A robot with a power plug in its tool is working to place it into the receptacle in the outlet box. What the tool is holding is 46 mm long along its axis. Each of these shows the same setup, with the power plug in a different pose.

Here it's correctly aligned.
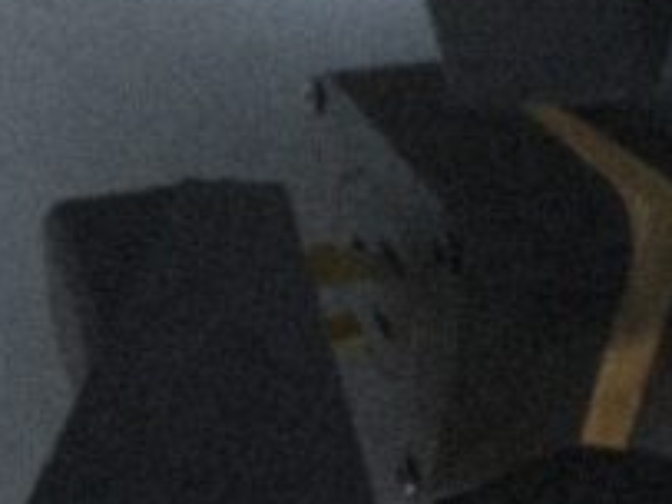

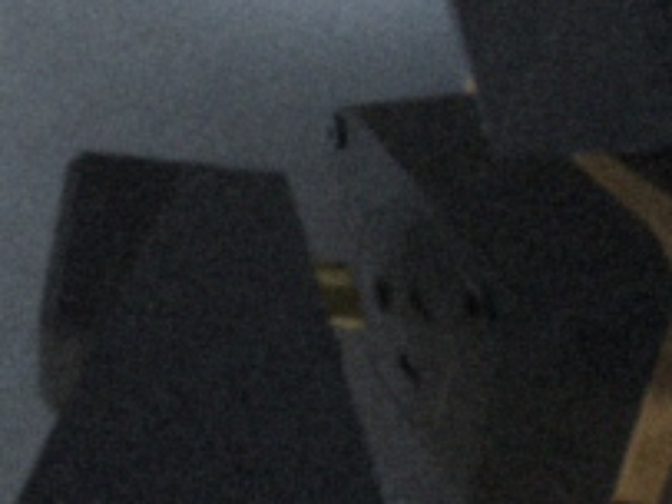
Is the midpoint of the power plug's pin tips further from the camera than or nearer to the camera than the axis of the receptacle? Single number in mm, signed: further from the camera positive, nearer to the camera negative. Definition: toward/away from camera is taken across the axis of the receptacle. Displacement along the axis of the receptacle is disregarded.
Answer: 3

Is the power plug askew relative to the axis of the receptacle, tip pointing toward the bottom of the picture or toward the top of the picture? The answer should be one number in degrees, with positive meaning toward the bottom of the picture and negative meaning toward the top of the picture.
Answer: 16

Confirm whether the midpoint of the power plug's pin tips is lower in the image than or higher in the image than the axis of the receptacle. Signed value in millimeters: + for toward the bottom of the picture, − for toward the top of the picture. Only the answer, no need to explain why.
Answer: -3

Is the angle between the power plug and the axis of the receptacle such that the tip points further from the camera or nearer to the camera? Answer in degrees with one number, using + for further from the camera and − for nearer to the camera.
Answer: -10

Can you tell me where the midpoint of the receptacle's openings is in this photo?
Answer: [398, 317]

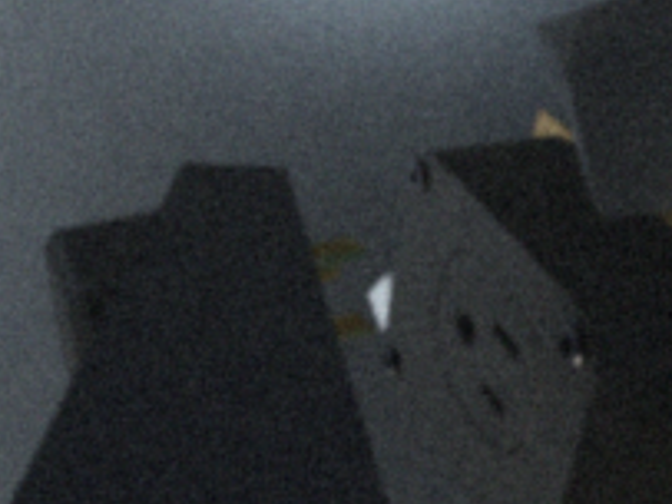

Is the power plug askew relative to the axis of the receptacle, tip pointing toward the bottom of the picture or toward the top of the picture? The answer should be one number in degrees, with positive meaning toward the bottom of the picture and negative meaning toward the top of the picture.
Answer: -2

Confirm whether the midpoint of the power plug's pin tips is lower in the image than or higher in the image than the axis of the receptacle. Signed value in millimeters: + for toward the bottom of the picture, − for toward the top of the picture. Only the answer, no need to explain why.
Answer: -16

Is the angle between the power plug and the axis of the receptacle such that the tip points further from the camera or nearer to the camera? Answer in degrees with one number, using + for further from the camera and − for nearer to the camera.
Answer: -3

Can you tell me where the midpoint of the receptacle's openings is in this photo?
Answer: [483, 350]

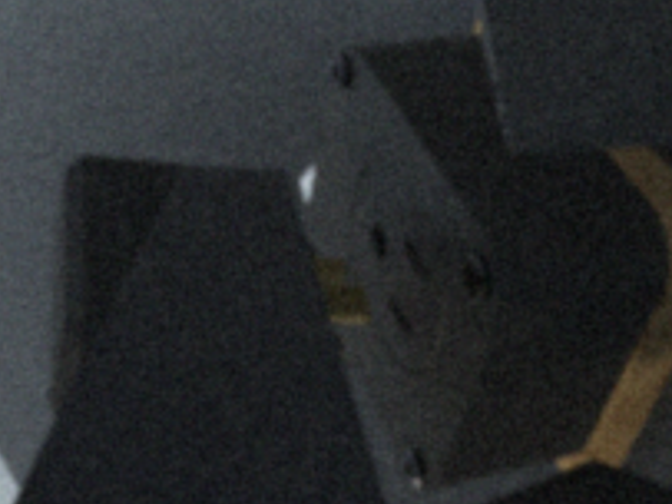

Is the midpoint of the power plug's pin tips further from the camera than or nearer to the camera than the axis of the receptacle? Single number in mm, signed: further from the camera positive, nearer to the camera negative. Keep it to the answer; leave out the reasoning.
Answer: 5

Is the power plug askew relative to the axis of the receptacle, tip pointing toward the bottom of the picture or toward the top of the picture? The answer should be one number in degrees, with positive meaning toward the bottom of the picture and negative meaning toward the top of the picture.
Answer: 13

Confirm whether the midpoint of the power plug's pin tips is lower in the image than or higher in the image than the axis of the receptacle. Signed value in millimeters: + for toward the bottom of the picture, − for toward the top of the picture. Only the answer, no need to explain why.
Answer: 5

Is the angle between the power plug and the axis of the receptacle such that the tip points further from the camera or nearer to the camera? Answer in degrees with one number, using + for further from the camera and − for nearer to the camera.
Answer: -2

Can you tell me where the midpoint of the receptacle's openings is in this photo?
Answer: [394, 265]

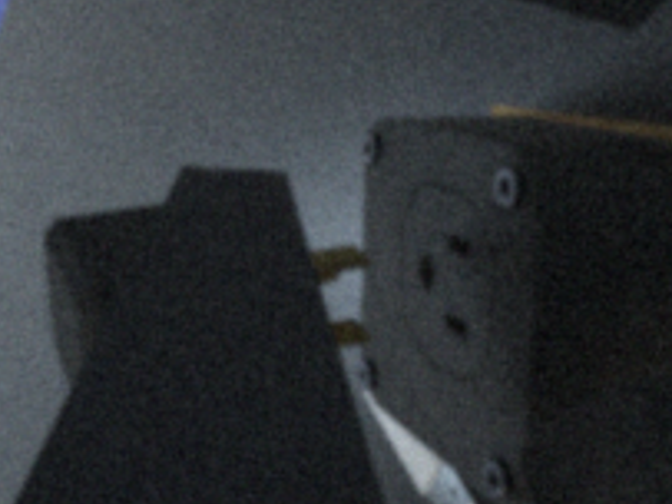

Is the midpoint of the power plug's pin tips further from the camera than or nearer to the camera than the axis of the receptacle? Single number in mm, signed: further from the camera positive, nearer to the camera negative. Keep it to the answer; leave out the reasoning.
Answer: 5

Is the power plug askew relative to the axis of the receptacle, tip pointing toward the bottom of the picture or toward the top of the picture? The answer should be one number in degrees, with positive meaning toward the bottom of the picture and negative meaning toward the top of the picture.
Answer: -5

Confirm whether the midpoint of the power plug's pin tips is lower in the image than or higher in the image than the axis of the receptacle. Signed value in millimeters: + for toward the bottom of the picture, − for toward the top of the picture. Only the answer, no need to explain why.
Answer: -1

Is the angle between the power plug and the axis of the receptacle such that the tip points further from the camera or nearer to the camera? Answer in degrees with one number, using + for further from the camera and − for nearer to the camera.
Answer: 0

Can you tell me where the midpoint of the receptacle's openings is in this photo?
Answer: [442, 279]

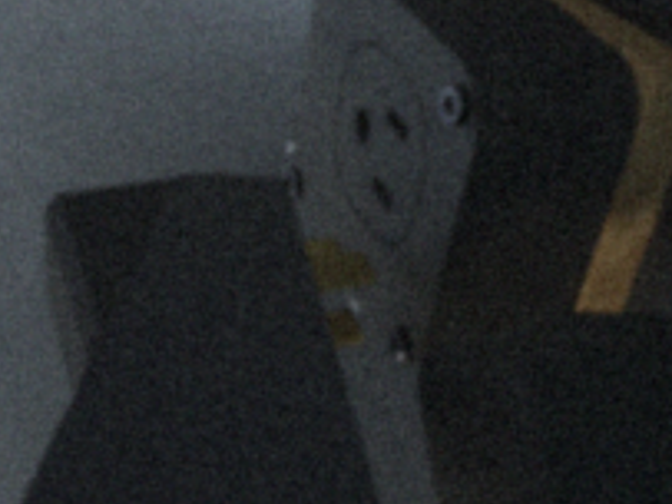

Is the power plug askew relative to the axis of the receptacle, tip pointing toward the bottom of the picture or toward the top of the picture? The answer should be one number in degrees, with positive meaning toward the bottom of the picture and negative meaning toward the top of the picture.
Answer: -3

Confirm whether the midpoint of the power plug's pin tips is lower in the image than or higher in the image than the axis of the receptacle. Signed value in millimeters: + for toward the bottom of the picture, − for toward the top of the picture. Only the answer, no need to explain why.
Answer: 21

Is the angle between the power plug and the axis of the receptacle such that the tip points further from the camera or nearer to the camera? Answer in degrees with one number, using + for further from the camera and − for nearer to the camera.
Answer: -1

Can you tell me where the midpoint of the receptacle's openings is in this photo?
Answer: [376, 143]

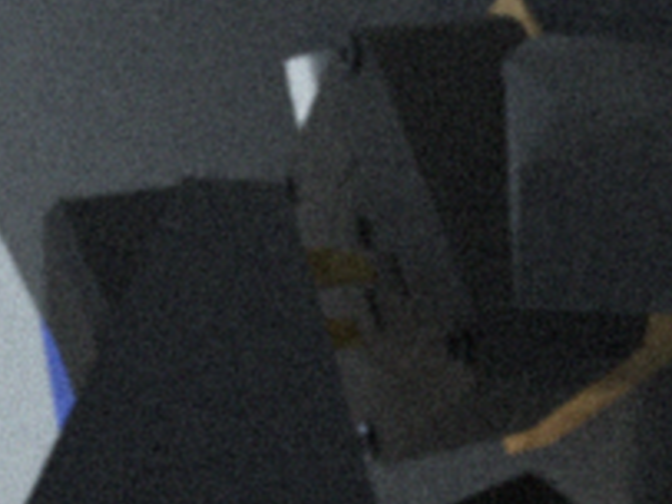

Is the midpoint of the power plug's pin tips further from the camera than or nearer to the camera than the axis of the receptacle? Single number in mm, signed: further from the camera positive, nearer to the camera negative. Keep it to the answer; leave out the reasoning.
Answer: 6

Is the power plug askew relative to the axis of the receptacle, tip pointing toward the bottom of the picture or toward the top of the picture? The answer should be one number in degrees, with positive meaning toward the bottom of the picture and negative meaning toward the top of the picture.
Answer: 1

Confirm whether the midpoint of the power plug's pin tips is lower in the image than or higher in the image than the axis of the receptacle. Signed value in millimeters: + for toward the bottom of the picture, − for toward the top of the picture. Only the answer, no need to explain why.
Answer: 2

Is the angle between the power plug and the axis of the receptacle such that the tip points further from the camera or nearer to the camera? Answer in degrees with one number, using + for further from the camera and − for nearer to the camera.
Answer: 3

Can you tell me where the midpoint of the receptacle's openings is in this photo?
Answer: [376, 265]

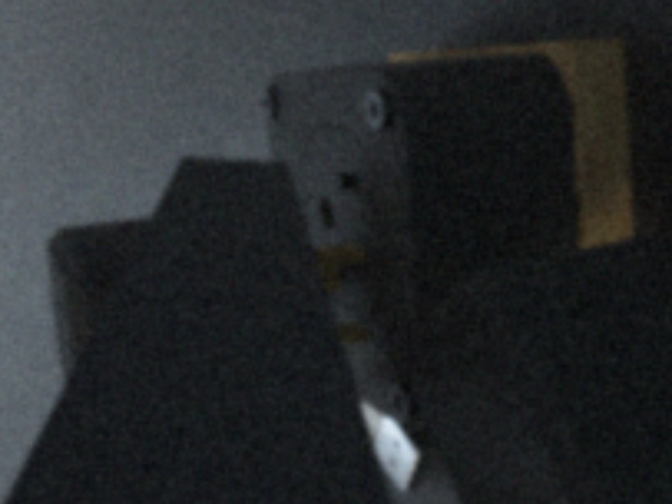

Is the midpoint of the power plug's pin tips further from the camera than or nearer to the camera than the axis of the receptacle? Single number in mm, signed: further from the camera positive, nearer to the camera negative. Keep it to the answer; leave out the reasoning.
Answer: -1

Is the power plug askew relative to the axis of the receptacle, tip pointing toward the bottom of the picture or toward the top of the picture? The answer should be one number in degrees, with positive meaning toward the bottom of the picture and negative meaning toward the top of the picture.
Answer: 1

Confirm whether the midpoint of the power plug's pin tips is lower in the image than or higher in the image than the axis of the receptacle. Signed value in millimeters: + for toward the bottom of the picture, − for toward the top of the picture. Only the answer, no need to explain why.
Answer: 11

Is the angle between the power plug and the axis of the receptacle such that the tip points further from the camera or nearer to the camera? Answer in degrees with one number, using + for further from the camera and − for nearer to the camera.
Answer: -2

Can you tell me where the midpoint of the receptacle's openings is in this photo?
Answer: [340, 218]
